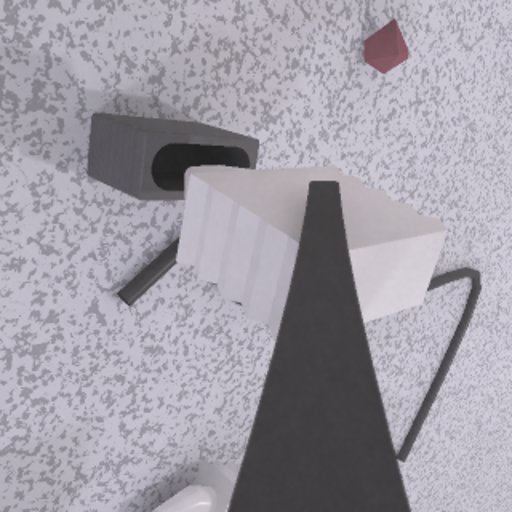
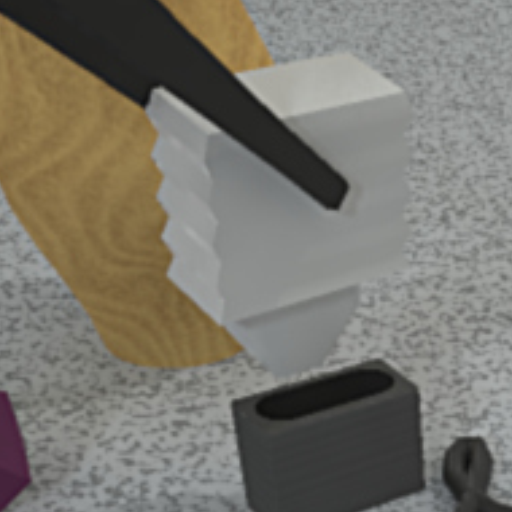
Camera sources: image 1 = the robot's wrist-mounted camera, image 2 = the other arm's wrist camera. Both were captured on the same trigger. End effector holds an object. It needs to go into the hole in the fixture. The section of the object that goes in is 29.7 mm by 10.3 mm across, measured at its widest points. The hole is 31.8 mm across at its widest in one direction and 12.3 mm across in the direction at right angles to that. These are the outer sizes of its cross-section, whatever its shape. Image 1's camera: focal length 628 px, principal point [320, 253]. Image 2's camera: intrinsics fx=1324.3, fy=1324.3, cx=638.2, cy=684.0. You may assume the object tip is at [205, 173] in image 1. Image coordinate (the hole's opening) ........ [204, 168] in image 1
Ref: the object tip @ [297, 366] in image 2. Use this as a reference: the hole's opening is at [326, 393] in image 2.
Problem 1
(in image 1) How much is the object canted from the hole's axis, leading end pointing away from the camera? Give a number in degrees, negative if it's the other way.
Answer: -2
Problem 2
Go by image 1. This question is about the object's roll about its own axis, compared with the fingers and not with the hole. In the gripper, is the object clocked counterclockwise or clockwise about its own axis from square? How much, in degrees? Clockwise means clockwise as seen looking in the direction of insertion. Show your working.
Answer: Across its leading end, its midline runs from [203, 181] to [206, 165]
Square in the fingers, that would run from [205, 181] to [205, 165]
So it's rolled about 11° clockwise
So: 11° clockwise
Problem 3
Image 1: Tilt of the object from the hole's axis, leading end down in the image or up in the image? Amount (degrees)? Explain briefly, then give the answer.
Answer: Leading end at [205, 173]
50 mm back along its center line: [350, 265]
If it were straight, that would be at [359, 231]
The difference has a component of 35.7 px down in the image
At about 5.02 px/mm, that's 35.7 / 5.02 = 7.1 mm
Its tail end leans asin(7.1 / 50) = 8° that way, so its leading end points up in the image
So: 8° up
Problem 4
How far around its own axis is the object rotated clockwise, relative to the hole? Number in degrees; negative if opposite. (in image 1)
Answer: -4
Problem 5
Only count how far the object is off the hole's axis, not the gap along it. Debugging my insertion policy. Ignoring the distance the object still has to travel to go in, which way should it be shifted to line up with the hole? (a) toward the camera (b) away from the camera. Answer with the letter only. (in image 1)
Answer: b
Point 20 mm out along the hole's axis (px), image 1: [254, 186]
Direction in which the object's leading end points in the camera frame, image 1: [-0.69, -0.44, 0.58]
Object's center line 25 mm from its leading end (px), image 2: [291, 258]
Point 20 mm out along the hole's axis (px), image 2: [316, 305]
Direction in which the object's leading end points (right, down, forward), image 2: [-0.14, 0.67, 0.73]
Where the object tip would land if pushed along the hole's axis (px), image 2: [301, 400]
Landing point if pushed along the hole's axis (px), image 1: [186, 166]
